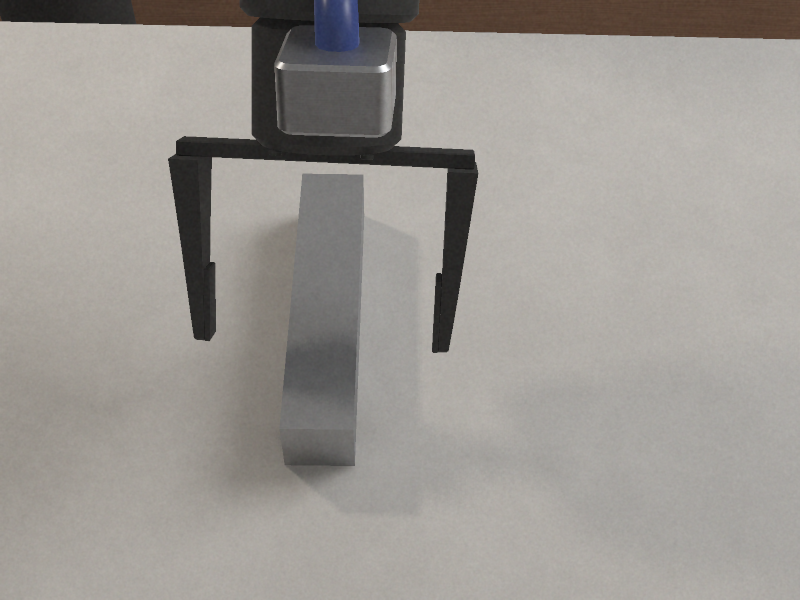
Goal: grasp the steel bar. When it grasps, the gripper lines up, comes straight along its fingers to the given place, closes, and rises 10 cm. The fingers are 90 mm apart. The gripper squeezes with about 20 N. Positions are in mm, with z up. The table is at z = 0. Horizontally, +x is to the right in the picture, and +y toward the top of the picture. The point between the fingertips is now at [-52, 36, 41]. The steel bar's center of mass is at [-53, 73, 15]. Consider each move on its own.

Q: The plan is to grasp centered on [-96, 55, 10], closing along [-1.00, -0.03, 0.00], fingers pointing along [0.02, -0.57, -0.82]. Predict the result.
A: A finger hits the steel bar on the way in.

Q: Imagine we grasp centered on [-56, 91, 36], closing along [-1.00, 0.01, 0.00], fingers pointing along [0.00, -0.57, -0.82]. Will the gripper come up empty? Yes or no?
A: Yes

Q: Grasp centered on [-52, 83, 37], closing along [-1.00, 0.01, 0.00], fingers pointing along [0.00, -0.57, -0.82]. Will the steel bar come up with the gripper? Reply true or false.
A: false

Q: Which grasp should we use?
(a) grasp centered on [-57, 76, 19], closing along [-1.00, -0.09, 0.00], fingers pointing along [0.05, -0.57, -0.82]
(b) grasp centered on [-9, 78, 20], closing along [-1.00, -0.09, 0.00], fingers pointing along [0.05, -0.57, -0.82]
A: (a)

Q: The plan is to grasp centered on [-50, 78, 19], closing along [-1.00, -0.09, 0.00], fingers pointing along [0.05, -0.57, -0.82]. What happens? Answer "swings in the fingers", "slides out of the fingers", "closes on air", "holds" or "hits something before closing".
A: holds

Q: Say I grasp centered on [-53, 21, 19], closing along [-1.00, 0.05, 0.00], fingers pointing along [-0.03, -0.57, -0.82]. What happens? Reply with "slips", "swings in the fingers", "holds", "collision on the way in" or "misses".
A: swings in the fingers

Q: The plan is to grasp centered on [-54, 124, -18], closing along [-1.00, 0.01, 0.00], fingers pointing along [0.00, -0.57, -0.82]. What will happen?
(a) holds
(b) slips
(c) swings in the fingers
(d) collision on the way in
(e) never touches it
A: d
